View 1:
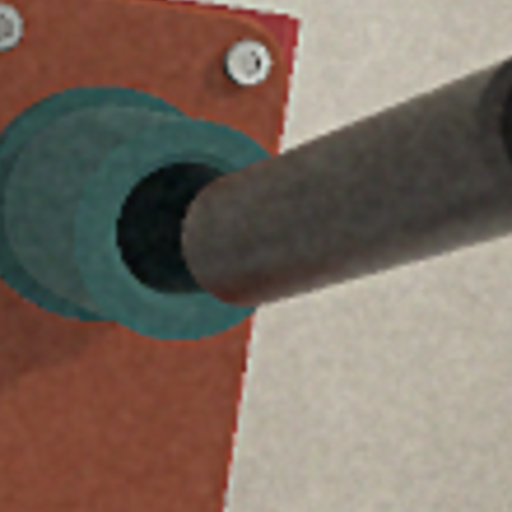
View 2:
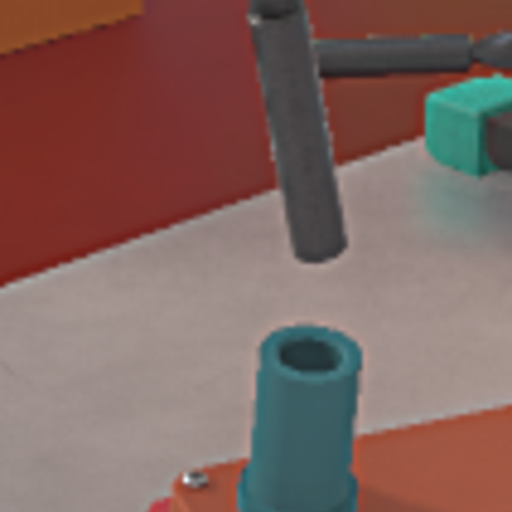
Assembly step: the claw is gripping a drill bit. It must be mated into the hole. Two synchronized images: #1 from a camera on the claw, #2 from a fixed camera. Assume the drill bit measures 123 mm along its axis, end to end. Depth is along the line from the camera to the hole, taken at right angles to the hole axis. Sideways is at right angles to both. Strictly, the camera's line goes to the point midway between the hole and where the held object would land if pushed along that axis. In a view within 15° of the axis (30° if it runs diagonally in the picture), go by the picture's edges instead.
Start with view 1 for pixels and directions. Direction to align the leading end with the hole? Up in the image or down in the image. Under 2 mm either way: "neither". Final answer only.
neither
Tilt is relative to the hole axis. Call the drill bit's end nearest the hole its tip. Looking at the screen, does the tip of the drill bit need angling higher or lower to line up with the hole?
Higher
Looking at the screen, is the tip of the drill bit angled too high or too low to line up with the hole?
Too low
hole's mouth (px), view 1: [187, 229]
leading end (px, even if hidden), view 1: [243, 240]
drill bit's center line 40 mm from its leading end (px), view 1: [456, 166]
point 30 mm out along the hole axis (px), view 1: [286, 261]
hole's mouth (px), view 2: [310, 352]
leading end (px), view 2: [320, 251]
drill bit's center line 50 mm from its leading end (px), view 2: [280, 32]
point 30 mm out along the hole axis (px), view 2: [322, 223]
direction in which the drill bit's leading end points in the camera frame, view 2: [0.09, 0.87, 0.48]
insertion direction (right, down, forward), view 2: [-0.13, 0.90, 0.42]
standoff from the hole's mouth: 2.5 cm
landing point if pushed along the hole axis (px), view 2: [310, 359]
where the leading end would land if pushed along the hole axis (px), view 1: [165, 216]
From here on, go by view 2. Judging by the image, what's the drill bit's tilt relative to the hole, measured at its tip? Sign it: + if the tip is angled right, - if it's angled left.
13°
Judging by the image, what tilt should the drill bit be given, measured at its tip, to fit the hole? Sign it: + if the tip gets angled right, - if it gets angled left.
-13°
